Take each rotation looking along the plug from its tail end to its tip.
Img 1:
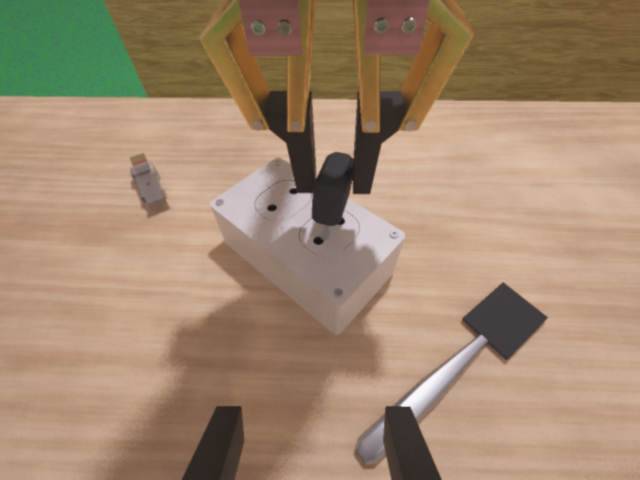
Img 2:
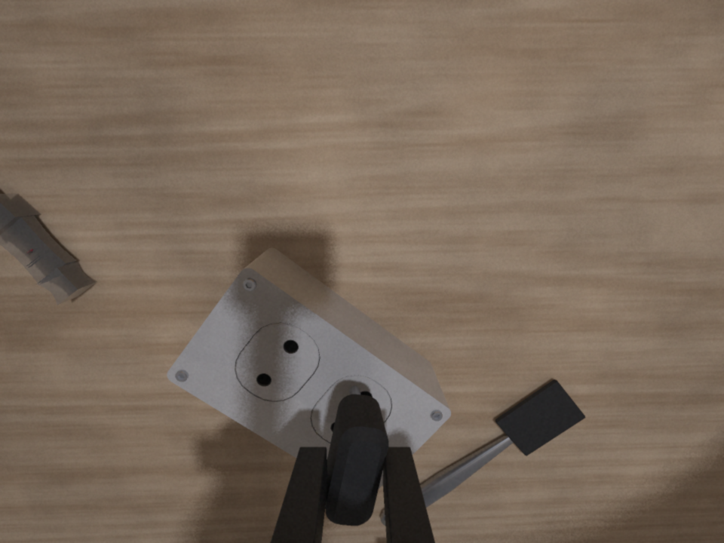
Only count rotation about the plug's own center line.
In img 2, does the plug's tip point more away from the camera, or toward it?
away

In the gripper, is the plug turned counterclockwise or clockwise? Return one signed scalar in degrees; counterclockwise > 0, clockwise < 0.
-11.6

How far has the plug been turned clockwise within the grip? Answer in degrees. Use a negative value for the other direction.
11.6
